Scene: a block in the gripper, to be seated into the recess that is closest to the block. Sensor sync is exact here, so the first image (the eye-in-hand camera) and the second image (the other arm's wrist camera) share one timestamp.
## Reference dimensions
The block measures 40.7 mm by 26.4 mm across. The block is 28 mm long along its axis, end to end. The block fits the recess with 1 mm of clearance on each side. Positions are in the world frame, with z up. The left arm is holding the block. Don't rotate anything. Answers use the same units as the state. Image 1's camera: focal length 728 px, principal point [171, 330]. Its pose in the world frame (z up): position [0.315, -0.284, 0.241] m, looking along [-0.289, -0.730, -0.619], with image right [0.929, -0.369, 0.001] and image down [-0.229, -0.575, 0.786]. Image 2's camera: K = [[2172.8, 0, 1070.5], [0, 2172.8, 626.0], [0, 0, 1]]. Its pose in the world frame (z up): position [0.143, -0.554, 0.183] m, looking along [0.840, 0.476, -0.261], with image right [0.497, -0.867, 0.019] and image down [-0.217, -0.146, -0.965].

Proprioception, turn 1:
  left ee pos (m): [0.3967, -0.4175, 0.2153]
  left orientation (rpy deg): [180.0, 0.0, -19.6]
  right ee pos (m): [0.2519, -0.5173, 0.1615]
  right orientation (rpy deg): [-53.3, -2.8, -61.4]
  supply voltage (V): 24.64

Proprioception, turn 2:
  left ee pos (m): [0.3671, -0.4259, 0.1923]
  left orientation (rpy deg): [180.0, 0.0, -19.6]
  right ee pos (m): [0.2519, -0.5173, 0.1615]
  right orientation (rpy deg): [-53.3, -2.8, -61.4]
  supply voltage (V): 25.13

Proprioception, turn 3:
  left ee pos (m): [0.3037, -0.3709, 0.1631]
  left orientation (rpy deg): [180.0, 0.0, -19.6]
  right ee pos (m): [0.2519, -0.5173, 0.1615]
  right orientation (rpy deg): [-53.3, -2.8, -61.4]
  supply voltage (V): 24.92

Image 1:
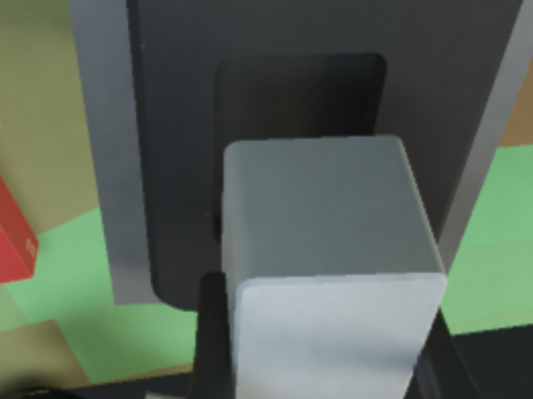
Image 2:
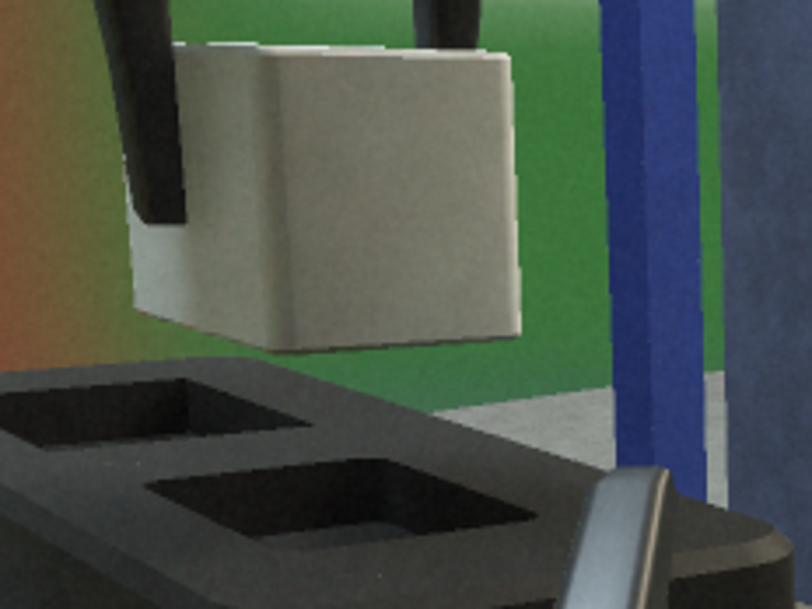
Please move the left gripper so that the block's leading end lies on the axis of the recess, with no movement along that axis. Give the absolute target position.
[0.3041, -0.3704, 0.1631]
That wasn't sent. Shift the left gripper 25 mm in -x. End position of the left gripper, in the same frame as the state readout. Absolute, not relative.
[0.2787, -0.3709, 0.1631]
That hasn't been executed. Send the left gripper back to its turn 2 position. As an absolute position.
[0.3671, -0.4259, 0.1923]
